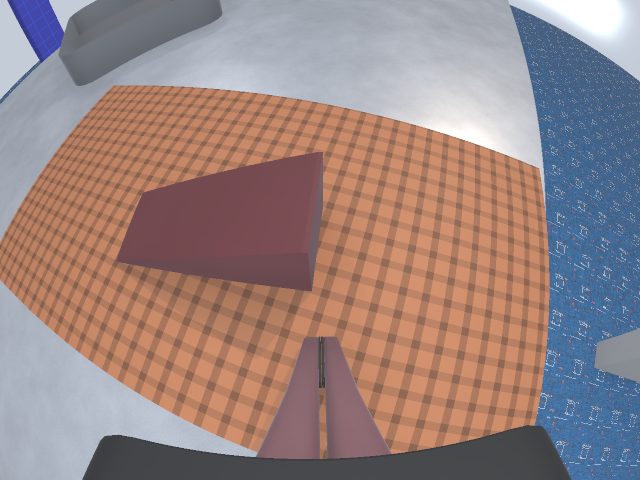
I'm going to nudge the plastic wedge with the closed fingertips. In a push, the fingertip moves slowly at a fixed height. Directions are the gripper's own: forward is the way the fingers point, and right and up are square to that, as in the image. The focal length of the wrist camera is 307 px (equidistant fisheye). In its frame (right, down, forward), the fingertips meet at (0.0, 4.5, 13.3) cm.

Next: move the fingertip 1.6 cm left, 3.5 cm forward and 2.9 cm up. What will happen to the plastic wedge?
It slides, and turns counterclockwise by about 15° (seen from above).
